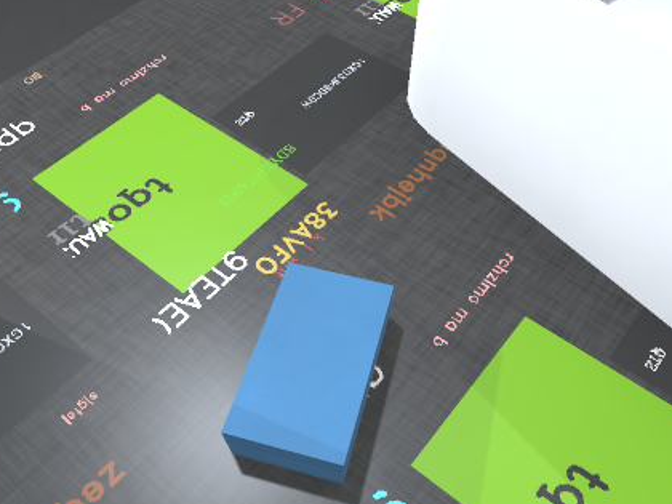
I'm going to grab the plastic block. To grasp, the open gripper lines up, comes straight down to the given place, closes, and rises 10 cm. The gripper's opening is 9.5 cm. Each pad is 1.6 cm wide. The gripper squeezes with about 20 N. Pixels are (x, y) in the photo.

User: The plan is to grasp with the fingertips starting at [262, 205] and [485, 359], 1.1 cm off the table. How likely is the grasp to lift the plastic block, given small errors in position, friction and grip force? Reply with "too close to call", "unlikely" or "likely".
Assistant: unlikely
